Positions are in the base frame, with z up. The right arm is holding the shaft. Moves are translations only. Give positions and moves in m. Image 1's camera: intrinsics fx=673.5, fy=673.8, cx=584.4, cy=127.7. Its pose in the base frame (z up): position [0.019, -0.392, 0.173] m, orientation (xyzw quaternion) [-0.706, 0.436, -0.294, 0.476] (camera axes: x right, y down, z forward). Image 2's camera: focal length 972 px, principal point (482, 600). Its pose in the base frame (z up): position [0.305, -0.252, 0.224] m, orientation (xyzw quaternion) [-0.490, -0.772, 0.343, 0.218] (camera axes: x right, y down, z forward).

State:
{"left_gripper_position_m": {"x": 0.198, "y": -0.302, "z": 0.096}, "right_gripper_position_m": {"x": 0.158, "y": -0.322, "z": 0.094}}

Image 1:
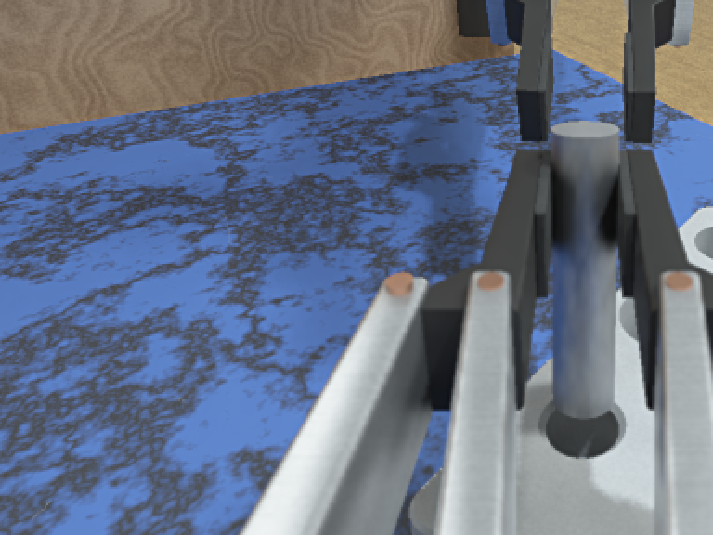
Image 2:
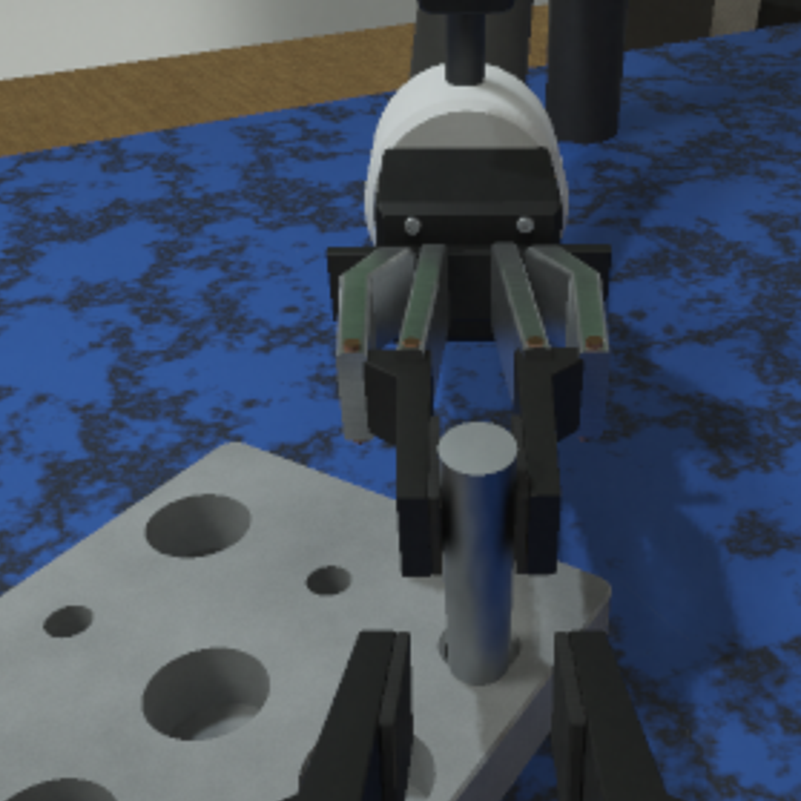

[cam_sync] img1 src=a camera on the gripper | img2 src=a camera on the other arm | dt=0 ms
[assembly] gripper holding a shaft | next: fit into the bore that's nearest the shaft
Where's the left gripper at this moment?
{"x": 0.198, "y": -0.302, "z": 0.096}

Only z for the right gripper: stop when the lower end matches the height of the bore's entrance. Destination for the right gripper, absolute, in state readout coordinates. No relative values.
{"x": 0.158, "y": -0.322, "z": 0.093}
